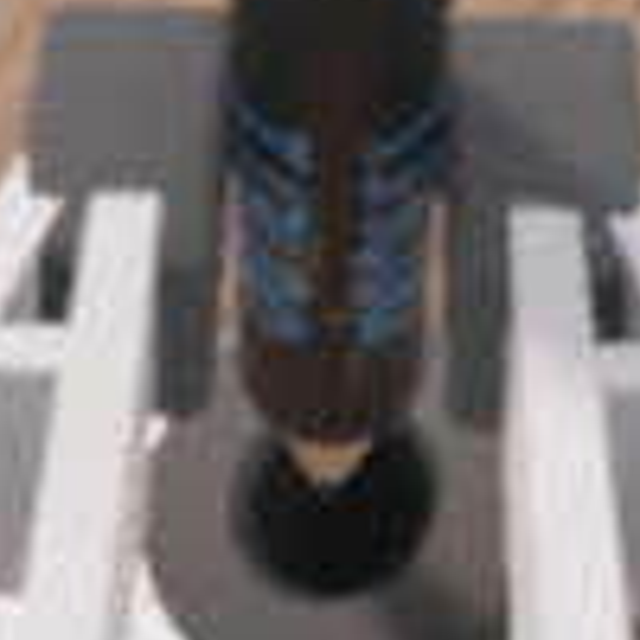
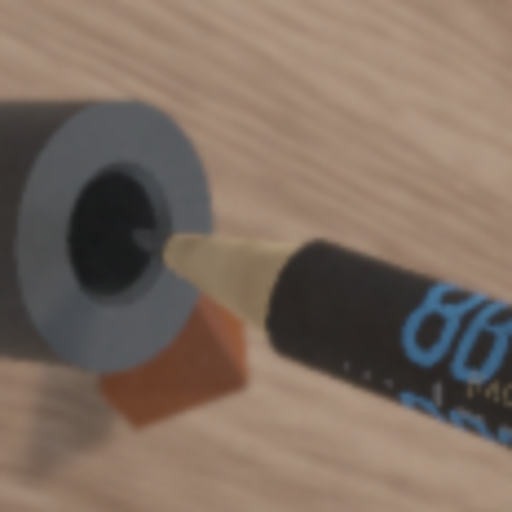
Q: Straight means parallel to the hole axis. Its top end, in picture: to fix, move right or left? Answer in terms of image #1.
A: left
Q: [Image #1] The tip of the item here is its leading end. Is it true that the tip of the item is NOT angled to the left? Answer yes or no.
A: no
